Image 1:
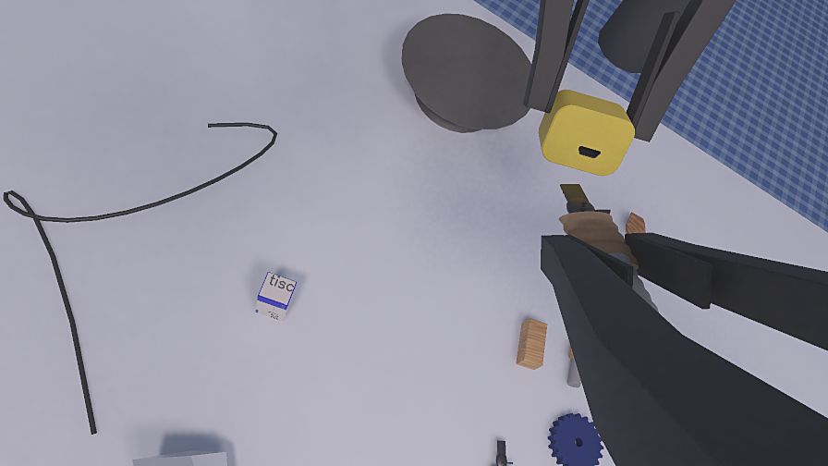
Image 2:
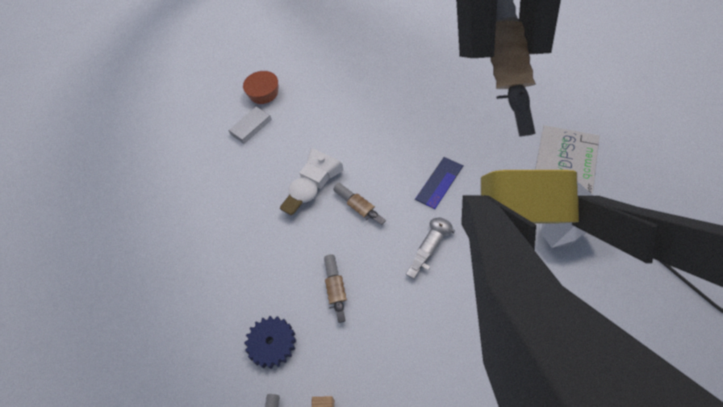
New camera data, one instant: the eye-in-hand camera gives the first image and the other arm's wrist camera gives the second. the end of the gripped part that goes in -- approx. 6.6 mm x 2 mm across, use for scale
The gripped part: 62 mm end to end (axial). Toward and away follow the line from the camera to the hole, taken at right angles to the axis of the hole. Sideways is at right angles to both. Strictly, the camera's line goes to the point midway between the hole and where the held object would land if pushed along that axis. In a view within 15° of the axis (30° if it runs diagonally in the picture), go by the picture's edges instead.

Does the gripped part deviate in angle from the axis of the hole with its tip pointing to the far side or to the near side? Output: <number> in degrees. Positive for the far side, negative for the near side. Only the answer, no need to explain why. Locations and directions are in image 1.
-7
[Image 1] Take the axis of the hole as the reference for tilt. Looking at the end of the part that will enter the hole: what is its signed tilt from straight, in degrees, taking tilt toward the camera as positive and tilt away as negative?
7°
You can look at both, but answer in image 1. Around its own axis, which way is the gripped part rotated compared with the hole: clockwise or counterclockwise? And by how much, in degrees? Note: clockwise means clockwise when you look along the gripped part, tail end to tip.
counterclockwise, 14 deg
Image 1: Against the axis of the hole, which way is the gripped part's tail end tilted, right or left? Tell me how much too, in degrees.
right, 7 deg
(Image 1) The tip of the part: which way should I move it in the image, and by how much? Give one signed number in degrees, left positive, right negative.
-7°
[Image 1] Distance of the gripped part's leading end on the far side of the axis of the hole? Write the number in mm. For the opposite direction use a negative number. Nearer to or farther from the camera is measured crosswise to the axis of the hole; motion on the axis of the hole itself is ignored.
2
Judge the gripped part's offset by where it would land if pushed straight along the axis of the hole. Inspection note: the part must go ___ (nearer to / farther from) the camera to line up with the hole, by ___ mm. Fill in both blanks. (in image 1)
Nearer to, 2 mm
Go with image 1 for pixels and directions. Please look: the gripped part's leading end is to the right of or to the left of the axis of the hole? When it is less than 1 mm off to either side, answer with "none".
left
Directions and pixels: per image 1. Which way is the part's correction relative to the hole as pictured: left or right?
Right
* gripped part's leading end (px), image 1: [569, 186]
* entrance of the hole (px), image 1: [588, 152]
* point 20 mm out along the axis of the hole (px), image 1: [598, 179]
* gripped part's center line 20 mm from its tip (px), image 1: [587, 222]
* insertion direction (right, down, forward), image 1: [0.11, -0.54, 0.84]
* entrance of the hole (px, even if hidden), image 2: [517, 175]
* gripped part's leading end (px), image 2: [526, 135]
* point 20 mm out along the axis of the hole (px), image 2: [516, 116]
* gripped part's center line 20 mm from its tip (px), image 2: [515, 80]
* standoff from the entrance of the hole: 15 mm
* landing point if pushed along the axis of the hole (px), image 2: [527, 177]
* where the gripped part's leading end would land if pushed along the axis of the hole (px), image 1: [563, 166]
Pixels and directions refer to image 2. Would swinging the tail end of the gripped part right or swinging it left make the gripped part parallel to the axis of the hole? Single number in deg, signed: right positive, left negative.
10
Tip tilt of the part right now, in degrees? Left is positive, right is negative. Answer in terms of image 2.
-10°
